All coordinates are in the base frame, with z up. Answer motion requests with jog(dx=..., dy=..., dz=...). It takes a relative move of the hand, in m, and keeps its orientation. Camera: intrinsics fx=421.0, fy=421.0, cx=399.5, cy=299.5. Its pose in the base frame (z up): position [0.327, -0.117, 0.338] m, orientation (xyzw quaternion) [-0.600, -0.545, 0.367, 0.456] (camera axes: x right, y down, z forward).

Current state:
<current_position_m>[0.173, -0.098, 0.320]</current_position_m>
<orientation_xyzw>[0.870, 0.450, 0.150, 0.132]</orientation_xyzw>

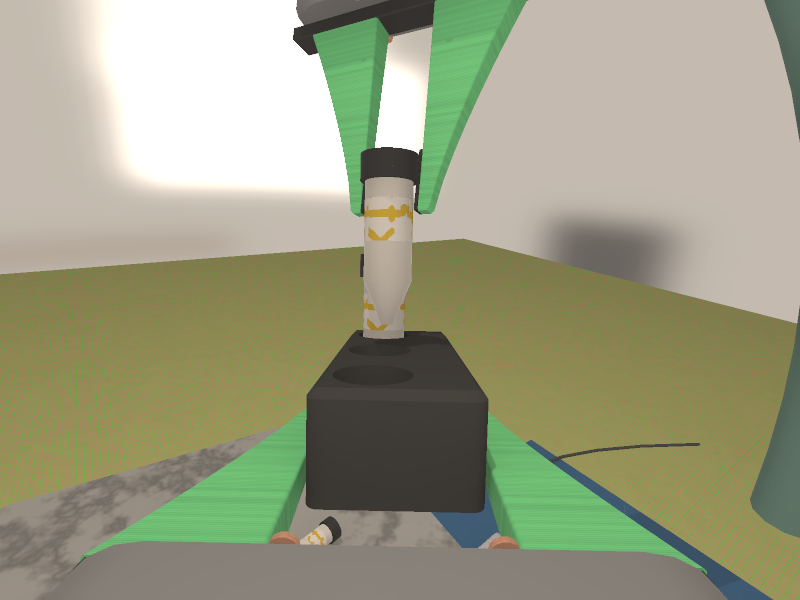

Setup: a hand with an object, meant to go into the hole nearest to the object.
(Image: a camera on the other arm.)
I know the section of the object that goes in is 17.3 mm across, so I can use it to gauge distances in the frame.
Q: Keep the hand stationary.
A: jog(dx=0.000, dy=0.000, dz=0.000)
